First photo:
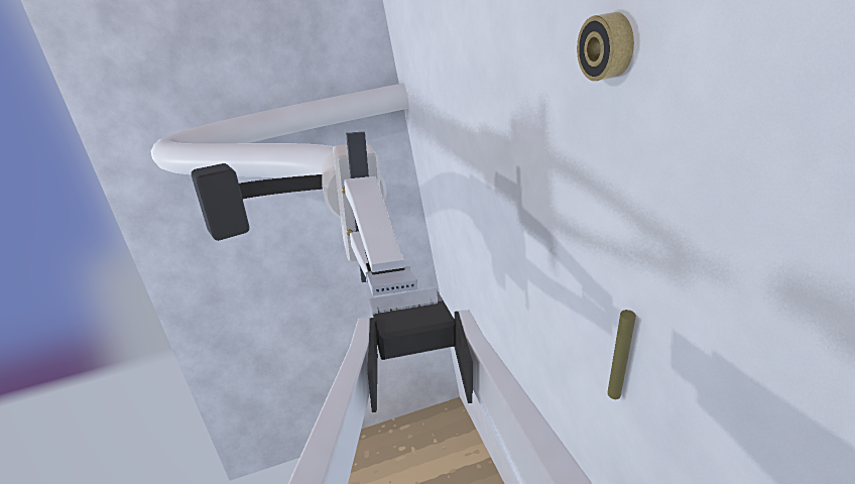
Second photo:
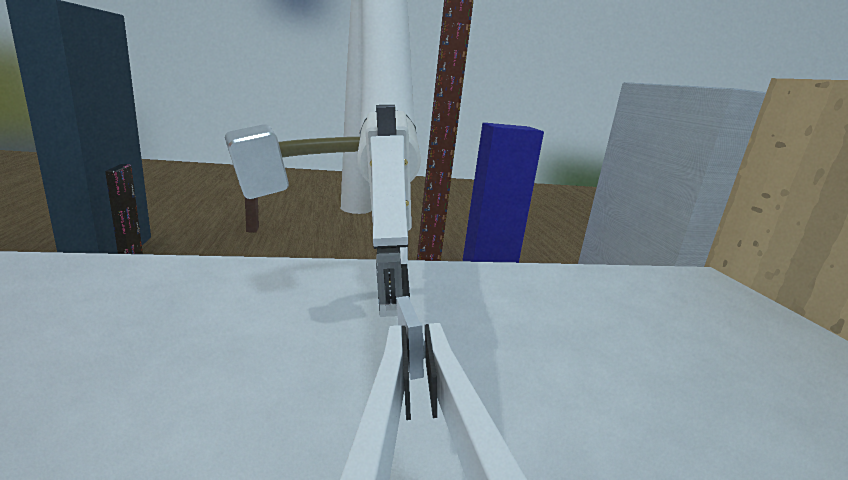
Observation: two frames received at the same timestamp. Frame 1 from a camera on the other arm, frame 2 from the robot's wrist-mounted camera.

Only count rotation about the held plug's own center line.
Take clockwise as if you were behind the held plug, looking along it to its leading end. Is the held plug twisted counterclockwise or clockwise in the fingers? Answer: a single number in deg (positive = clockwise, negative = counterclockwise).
0
